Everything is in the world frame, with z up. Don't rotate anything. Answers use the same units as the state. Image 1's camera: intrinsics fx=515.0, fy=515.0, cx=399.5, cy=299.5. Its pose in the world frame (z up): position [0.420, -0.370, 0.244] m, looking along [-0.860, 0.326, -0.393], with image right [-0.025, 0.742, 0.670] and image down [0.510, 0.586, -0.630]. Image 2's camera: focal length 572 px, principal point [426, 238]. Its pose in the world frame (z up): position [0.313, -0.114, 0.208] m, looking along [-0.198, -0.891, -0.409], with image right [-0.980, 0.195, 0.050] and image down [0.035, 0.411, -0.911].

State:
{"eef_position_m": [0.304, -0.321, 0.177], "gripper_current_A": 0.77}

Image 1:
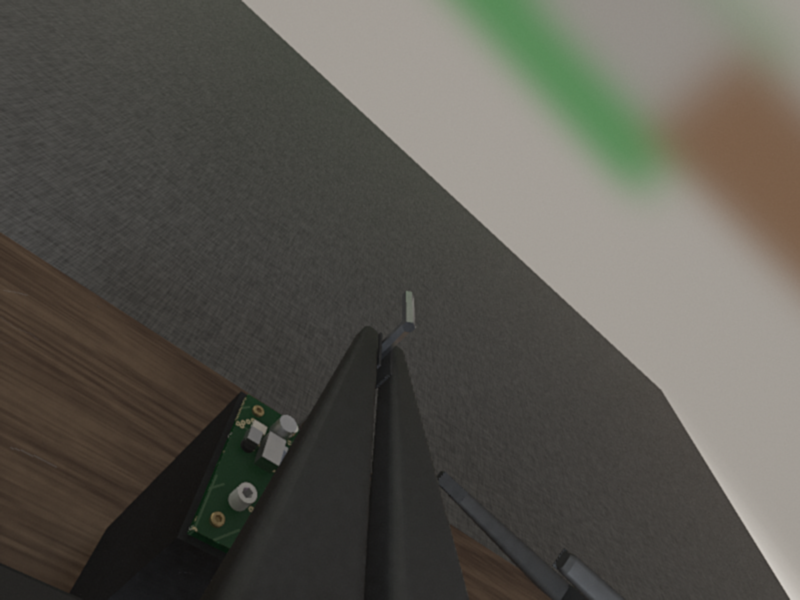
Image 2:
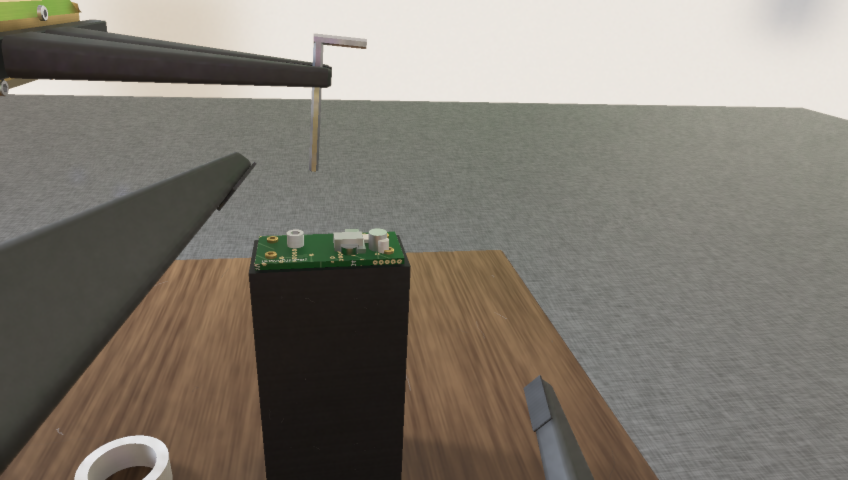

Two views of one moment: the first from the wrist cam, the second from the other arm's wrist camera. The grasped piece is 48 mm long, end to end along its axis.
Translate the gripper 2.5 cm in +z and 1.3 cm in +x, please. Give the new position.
[0.317, -0.321, 0.202]
